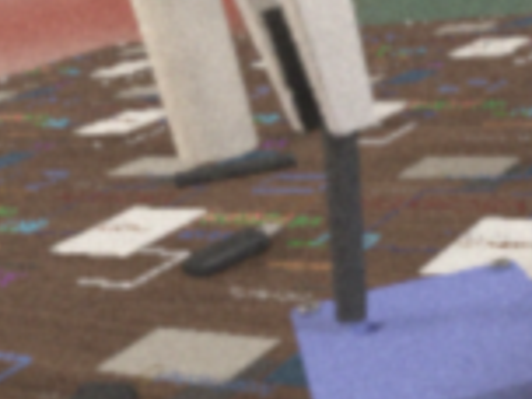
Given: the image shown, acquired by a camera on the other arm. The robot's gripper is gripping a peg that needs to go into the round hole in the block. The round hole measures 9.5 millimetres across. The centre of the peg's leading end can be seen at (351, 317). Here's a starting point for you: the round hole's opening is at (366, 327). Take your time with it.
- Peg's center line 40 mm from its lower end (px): (342, 177)
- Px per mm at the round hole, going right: 3.6
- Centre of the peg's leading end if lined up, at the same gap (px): (363, 315)

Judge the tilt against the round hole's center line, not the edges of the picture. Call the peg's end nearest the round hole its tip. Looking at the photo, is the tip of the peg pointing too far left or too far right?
It's pointing too far left.

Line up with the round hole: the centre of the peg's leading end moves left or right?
Right

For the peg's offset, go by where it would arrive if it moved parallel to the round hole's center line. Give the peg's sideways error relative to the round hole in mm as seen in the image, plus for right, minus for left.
-3.5 mm
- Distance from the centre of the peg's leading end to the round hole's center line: 3.6 mm
